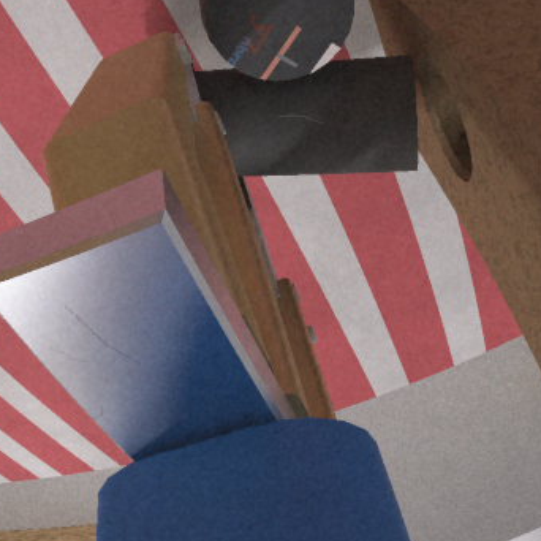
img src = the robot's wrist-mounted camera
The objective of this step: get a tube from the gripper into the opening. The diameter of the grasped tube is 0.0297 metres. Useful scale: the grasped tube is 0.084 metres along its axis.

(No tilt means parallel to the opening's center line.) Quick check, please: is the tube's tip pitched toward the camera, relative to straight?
Yes

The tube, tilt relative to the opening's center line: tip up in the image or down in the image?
down

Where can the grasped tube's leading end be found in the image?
[414, 112]

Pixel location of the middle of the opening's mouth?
[444, 119]

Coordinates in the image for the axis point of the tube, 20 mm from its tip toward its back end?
[339, 117]

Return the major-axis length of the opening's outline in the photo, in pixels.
117

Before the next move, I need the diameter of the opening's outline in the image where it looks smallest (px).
26

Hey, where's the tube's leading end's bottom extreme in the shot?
[417, 170]

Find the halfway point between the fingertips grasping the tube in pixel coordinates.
[197, 115]

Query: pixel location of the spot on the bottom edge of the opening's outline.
[463, 174]

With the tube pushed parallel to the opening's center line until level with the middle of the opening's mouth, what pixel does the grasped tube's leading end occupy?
[436, 103]
